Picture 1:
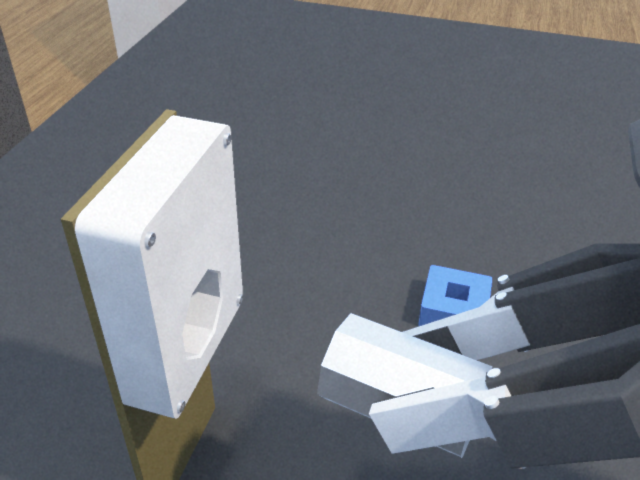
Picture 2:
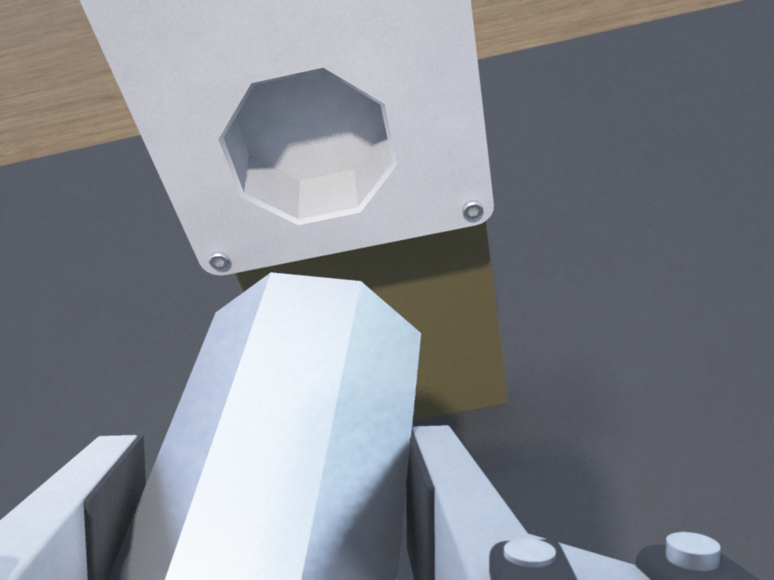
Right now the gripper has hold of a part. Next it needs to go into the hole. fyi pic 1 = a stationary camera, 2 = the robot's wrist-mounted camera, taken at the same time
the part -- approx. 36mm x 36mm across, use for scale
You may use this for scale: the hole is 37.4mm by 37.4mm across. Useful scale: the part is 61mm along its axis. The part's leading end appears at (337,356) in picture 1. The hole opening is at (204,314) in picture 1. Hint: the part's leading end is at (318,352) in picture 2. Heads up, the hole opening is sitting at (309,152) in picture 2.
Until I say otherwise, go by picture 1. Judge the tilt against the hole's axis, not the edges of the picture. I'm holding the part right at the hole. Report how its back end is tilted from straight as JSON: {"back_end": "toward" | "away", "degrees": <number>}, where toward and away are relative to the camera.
{"back_end": "toward", "degrees": 7}
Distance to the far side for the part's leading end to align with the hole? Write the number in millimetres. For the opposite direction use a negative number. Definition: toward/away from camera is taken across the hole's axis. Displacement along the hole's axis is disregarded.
-5
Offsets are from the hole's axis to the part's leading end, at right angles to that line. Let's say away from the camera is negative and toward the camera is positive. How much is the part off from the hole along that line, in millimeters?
-5 mm
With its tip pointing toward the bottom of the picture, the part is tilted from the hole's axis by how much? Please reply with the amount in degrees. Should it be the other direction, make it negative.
-8
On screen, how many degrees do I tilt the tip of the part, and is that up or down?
8°, down
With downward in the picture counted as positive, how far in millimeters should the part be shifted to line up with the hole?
-4 mm
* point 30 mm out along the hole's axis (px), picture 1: (269,330)
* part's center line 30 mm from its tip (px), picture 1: (403,383)
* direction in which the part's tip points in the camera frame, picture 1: [-0.89, -0.30, 0.34]
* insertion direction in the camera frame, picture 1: [-0.96, -0.20, 0.21]
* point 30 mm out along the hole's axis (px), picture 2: (309,225)
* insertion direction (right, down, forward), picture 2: [-0.07, -0.64, 0.76]
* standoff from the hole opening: 61 mm
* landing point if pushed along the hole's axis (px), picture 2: (316,174)
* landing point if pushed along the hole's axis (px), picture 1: (205,324)
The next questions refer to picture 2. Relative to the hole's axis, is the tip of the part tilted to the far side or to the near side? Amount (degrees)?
near side, 2 deg
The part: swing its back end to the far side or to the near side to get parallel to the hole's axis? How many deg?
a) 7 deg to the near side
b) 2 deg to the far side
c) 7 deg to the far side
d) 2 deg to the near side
d
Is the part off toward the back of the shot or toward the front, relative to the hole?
Toward the back
